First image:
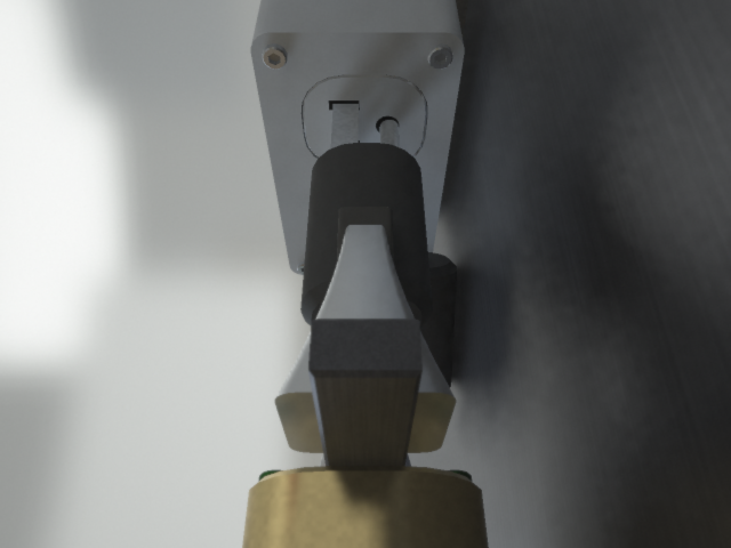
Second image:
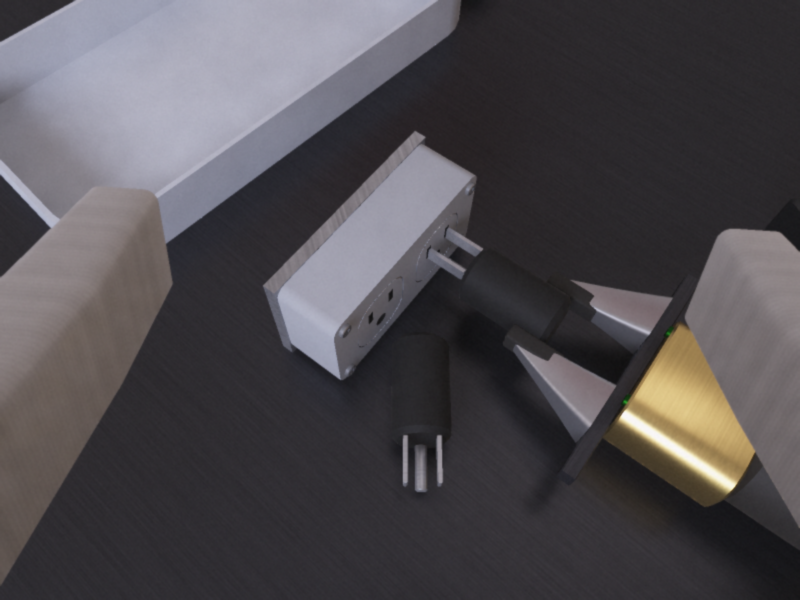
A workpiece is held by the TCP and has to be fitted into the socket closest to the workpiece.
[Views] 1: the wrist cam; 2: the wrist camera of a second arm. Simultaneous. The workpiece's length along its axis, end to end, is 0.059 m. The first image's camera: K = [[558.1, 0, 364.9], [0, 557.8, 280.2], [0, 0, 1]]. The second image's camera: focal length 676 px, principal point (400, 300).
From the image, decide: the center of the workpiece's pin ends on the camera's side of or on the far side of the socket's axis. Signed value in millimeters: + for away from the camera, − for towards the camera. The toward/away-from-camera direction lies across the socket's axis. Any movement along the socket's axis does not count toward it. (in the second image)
0.4
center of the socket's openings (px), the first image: (364, 125)
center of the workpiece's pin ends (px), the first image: (366, 126)
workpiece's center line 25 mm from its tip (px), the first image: (366, 195)
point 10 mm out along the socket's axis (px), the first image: (364, 151)
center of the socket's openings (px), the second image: (436, 248)
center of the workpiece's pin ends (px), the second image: (437, 249)
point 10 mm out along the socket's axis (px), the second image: (456, 260)
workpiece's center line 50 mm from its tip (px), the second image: (537, 313)
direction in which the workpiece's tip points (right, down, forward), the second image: [-0.80, -0.54, 0.27]
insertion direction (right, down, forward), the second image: [-0.80, -0.54, 0.27]
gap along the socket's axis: 0.1 mm
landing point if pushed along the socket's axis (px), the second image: (436, 248)
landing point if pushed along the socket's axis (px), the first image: (366, 125)
